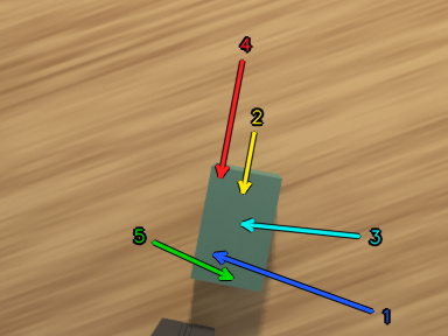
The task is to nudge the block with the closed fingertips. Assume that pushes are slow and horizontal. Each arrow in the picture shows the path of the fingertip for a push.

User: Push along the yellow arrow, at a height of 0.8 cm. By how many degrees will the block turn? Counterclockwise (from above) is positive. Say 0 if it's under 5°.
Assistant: 0

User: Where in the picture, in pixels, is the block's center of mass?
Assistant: (237, 223)

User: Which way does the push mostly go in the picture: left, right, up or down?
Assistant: down

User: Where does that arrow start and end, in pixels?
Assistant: From (254, 133) to (243, 192)
